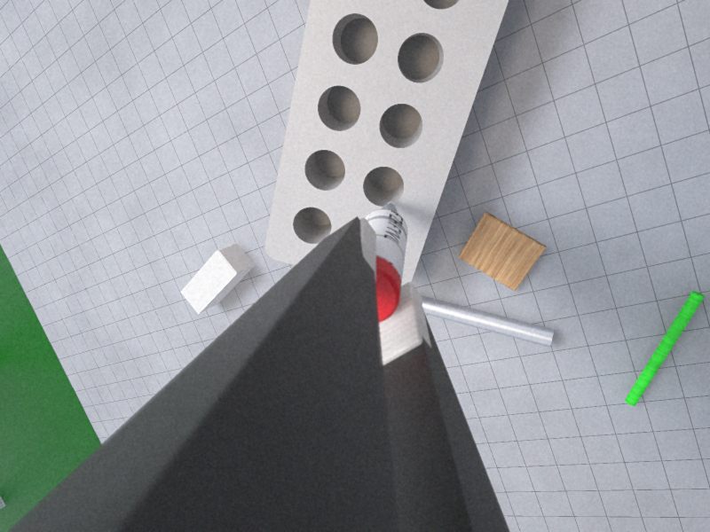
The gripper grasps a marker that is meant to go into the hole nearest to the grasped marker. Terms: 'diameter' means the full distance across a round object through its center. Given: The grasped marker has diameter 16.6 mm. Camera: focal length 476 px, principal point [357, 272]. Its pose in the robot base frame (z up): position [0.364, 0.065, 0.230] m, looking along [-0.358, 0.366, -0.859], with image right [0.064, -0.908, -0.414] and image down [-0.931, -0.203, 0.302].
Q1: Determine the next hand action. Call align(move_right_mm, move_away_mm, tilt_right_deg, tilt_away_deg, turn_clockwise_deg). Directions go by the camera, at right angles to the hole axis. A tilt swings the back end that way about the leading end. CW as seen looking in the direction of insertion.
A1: align(-4.2, -6.0, 3, 0, 0)
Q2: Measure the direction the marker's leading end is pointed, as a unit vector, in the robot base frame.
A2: [0.06, 0.29, -0.96]
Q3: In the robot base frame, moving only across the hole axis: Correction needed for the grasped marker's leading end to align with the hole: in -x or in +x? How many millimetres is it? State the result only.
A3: +x, 6.1 mm
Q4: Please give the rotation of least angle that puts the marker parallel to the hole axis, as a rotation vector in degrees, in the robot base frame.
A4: [3, -1, 0]
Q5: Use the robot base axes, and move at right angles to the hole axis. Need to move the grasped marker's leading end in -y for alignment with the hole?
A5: No
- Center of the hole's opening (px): [383, 186]
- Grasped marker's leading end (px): [391, 202]
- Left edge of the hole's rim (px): [363, 184]
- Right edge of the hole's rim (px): [403, 189]
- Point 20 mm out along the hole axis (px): [381, 200]
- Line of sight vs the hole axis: 15 degrees
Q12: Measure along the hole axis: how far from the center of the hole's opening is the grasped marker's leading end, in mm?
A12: Unclear from nearly end-on: about 0 to 9 mm. A look from the side would settle it.
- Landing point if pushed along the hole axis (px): [391, 201]
